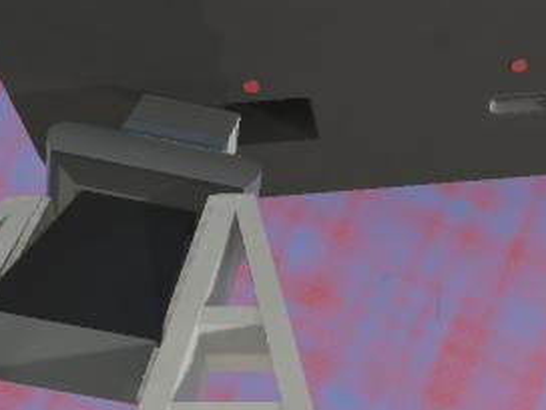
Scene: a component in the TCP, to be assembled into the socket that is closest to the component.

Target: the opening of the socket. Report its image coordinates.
[262, 124]

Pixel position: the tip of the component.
[191, 123]

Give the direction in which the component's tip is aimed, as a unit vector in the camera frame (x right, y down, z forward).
[0.00, -0.52, 0.86]

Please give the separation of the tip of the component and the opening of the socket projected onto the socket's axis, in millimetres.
5.9

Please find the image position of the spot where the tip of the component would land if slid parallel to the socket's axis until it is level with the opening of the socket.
[196, 93]

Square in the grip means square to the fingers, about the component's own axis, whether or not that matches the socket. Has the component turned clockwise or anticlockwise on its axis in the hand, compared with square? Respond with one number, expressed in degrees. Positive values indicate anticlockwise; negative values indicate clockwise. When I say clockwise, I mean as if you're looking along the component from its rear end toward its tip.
-15

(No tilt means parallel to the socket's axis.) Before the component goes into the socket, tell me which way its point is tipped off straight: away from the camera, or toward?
Away

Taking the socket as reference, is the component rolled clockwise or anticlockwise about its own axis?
clockwise

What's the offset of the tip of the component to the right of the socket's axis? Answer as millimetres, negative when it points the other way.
-9.3

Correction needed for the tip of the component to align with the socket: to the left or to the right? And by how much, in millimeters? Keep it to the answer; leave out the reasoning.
9.3 mm right

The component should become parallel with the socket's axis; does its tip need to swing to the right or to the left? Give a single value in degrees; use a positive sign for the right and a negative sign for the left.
-8

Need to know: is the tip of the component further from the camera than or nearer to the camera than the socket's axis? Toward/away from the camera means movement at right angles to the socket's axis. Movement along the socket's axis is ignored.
nearer

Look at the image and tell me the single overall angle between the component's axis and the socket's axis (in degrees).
18
